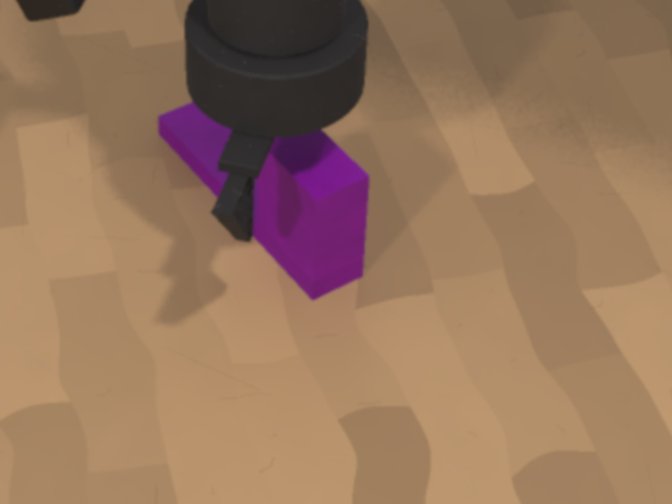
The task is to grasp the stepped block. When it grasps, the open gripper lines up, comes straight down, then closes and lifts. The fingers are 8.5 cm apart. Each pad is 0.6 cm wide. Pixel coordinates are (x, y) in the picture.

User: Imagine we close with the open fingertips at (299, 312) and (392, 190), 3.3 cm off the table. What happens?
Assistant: A finger catches its edge, and pushes it aside.
